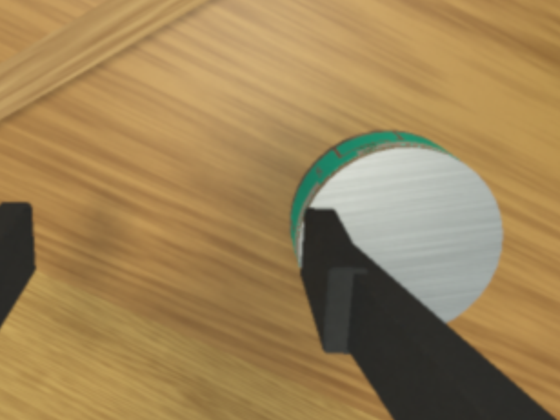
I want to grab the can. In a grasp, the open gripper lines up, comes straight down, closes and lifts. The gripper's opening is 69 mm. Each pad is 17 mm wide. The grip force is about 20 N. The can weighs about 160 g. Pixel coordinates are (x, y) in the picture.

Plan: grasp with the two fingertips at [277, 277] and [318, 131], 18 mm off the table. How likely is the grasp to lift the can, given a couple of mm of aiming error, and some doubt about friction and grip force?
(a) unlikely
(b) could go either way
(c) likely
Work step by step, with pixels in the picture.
Way in: clear.
The fingers overlap it by 17 mm from their tips.
They meet a corner or a slope.
That's too steep for friction to hold.
Answer: a
